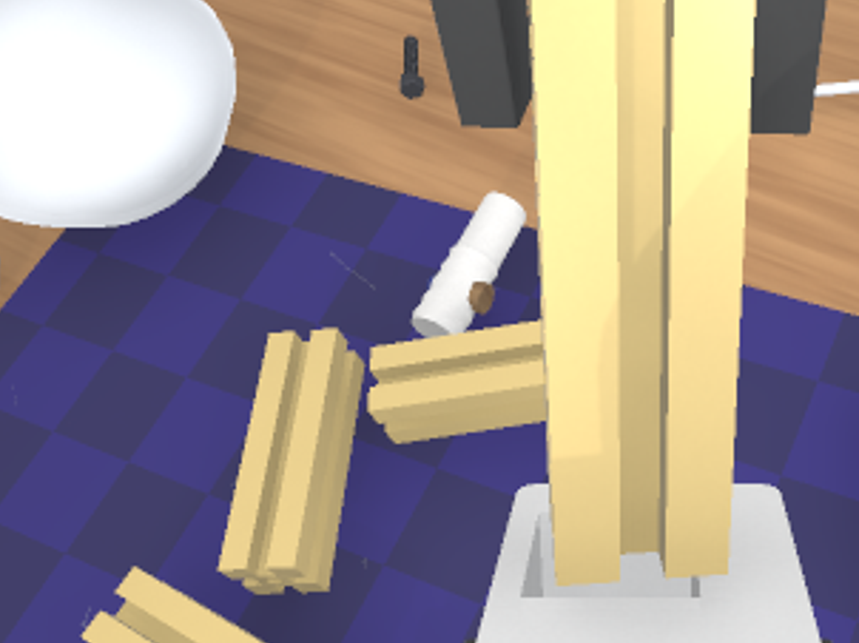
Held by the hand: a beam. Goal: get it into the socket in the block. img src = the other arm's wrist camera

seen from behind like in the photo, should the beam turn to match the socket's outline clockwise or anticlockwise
clockwise
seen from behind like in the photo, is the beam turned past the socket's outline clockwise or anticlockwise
anticlockwise
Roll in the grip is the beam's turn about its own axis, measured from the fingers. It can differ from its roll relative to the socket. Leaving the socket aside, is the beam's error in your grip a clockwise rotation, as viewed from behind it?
No
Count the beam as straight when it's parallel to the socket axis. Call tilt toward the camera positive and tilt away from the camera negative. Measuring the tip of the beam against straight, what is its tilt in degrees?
-3°
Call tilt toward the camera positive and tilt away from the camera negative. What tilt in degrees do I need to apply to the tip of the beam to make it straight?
+3°
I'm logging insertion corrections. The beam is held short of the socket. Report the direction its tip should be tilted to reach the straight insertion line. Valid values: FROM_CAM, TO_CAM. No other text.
TO_CAM
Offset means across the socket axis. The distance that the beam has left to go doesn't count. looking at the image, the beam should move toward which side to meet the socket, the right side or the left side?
the left side
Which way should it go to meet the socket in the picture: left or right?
Left
